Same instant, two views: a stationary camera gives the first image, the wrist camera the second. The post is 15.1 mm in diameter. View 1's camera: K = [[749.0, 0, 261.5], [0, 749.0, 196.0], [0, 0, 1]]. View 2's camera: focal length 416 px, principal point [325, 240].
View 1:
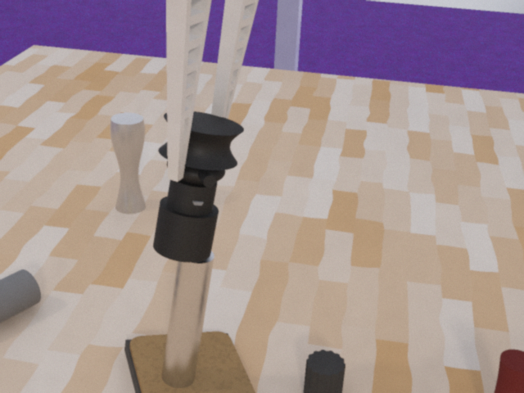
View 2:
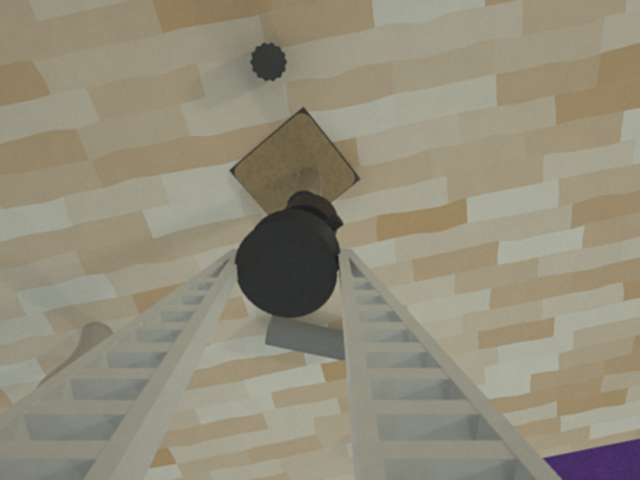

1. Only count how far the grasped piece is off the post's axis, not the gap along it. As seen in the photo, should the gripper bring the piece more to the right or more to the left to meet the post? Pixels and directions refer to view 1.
It should bring it more to the right.
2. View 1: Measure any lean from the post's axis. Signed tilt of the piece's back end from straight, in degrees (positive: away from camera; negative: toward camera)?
+6°
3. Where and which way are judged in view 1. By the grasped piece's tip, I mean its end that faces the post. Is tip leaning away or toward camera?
toward
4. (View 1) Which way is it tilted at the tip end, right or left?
left
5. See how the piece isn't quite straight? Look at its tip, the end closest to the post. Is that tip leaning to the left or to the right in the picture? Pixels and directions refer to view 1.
Left
